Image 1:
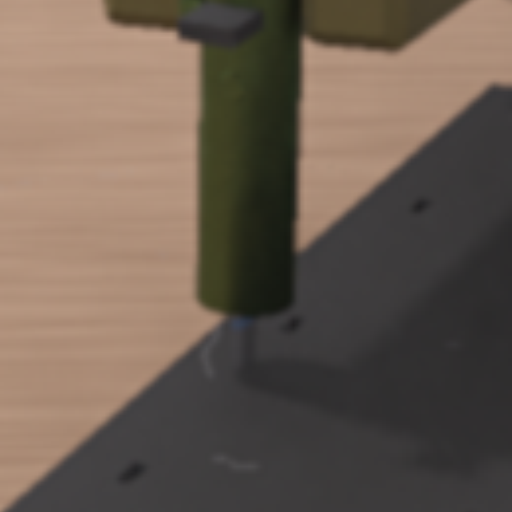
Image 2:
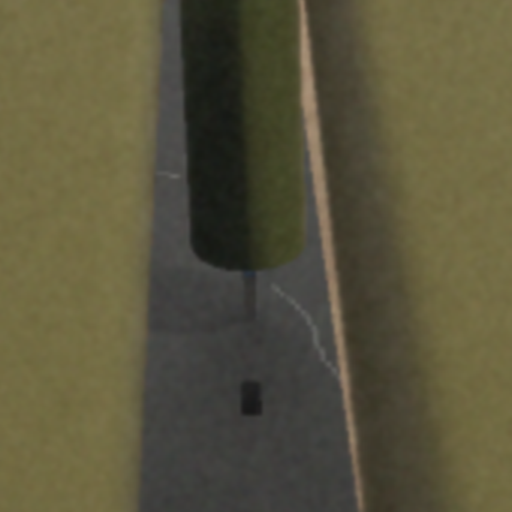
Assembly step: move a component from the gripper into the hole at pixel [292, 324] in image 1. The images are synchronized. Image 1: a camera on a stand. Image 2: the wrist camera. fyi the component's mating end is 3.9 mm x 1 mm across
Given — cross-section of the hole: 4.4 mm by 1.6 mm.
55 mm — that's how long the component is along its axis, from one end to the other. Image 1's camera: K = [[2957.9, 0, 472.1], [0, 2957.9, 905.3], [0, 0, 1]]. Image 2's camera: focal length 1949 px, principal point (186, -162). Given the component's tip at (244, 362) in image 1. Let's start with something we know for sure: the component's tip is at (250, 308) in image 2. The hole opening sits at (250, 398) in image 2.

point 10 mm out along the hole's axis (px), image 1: (291, 226)
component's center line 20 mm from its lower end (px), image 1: (248, 158)
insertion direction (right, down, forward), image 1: [-0.03, 0.86, 0.52]
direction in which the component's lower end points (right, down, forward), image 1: [-0.06, 0.85, 0.53]
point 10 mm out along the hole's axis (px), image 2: (252, 283)
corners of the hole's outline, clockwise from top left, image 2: (239, 381), (259, 381), (262, 416), (241, 416)
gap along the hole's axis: 0.2 mm
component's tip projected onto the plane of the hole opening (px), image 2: (250, 310)
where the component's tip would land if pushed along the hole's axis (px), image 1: (244, 364)
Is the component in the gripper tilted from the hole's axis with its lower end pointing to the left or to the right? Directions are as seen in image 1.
left
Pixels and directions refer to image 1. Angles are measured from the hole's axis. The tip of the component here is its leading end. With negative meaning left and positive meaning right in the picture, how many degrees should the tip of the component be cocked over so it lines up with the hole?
2°
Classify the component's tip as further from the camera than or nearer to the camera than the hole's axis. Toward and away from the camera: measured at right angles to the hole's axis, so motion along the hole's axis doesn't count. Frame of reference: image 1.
nearer
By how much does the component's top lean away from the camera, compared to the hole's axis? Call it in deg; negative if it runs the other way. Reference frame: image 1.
-1
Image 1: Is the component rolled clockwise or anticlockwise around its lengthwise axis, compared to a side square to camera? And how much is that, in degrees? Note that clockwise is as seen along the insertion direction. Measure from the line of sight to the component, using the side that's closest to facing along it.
Unclear from this view: somewhere between 56 degrees clockwise and 10 degrees clockwise. I'd look again from closer, or from another side.
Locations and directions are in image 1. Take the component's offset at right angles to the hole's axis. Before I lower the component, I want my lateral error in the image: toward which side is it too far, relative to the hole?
The left.
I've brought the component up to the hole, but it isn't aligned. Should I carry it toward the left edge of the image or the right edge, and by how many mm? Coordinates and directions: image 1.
The right edge, 4.7 mm
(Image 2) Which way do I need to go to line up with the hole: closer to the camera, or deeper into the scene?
Closer to the camera.
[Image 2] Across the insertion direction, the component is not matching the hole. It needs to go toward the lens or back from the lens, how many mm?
Toward the lens, 11.9 mm.
